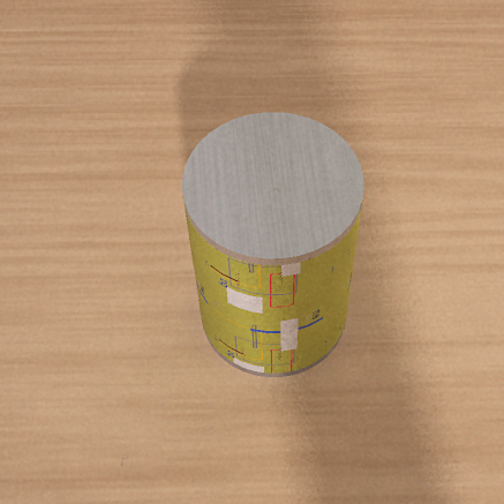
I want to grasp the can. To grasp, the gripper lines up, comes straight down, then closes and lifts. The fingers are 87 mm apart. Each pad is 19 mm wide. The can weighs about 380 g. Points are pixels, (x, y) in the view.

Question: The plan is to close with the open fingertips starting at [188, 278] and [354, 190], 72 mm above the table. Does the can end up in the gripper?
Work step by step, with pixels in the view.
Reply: Way in: clear.
The fingers overlap it by 38 mm from their tips.
Width at the pads: 73 mm
Once gripped, the pads press on it head-on.
Weight: about 380 g
Center of mass: [273, 253], 1 mm horizontally from the middle of where it's gripped
The pads can hold that.
Answer: Yes.
